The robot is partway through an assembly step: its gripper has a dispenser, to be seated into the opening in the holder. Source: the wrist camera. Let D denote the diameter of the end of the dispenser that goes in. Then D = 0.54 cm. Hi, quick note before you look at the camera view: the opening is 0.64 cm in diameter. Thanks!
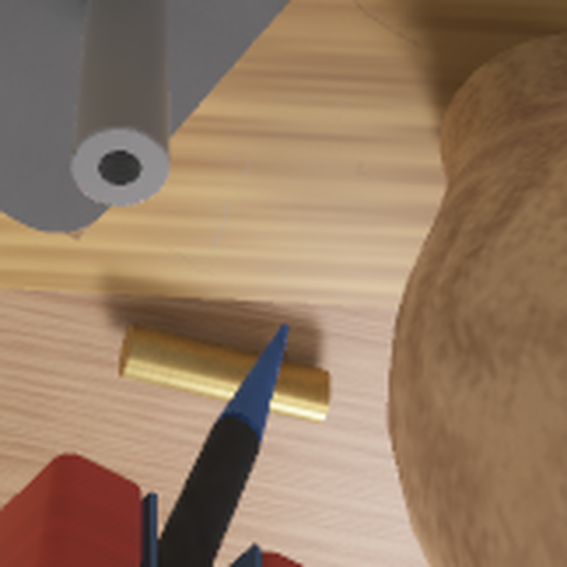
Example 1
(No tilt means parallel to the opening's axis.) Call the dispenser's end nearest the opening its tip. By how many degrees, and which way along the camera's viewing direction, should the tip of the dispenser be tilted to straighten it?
14° toward the camera
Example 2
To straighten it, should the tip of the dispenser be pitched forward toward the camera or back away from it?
The tip should be pitched forward toward the camera.
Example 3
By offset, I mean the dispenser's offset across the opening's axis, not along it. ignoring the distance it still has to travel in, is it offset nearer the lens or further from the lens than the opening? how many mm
nearer the lens, 2.5 mm
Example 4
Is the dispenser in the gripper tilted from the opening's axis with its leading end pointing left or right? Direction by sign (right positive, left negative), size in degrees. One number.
18
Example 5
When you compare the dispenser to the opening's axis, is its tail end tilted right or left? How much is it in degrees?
Left, 18°
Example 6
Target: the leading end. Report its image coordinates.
(284, 327)
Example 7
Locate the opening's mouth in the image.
(119, 168)
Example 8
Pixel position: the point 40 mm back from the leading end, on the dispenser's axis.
(185, 551)
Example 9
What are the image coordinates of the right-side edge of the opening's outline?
(141, 167)
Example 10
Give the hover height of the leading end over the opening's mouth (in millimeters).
34.0 mm
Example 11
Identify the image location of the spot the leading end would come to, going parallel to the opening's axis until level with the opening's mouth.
(265, 150)
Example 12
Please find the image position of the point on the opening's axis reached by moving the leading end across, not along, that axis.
(111, 347)
